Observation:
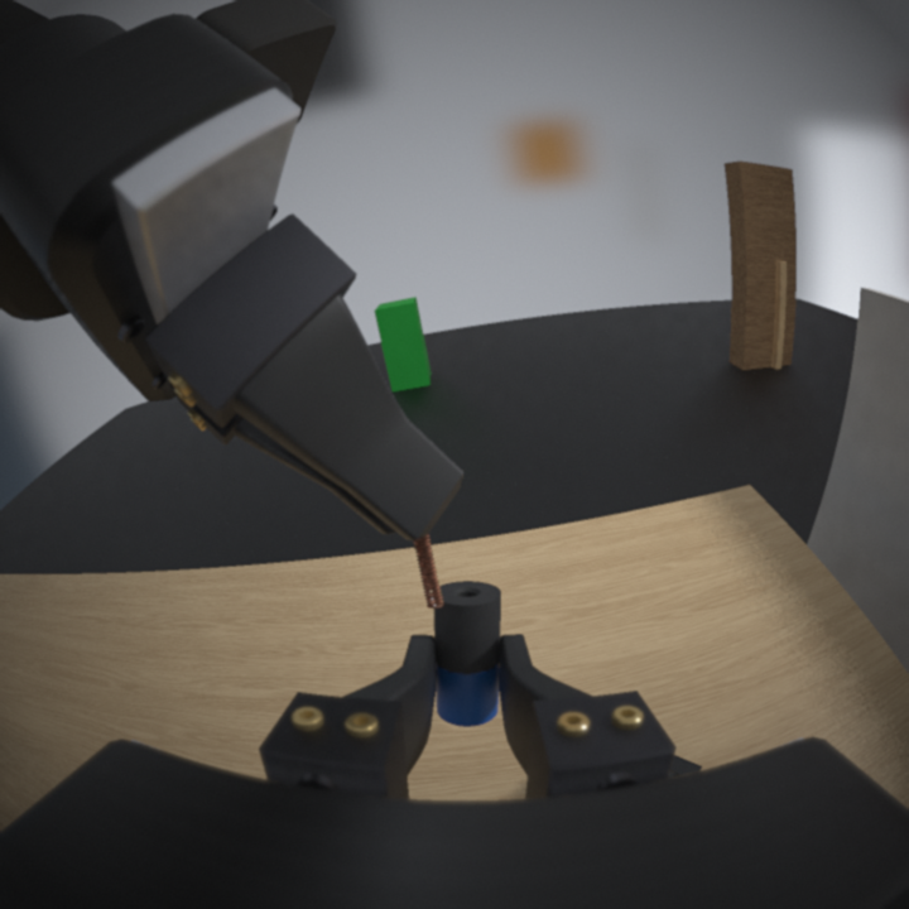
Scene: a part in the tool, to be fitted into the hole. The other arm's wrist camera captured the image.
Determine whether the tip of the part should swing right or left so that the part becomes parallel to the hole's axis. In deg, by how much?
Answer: 10 deg left

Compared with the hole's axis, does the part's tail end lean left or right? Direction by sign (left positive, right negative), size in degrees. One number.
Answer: 10

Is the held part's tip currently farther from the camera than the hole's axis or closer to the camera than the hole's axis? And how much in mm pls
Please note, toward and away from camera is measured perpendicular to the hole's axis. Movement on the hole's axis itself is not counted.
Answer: 10 mm closer

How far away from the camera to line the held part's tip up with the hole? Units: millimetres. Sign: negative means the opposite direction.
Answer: 10

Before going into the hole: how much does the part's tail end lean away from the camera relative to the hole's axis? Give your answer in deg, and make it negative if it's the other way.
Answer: 4

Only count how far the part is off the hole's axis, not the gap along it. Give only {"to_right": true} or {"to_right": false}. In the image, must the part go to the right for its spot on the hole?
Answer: {"to_right": true}

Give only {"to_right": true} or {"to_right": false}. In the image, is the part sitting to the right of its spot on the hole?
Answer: {"to_right": false}

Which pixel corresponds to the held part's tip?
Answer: (435, 605)

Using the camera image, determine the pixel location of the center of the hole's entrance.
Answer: (467, 592)

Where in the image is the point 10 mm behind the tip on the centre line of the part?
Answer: (426, 564)

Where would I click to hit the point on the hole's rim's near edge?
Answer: (467, 595)

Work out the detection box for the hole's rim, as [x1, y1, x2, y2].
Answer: [457, 588, 477, 595]

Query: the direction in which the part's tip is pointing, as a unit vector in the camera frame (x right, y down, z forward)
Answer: [0.19, 0.98, -0.01]

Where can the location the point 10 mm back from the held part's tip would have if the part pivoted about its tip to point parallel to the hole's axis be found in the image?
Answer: (434, 564)

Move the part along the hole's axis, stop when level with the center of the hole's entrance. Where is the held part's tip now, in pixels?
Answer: (435, 607)

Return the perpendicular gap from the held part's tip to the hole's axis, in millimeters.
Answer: 12
